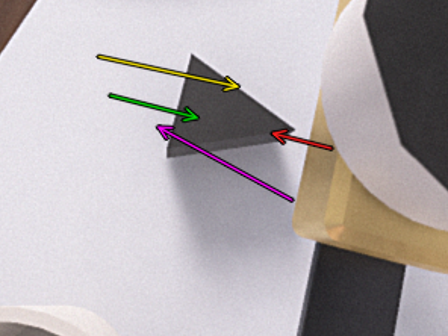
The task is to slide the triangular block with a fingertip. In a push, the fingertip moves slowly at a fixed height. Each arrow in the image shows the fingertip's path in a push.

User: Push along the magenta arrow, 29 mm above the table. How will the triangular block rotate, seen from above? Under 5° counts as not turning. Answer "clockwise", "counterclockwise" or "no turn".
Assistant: clockwise
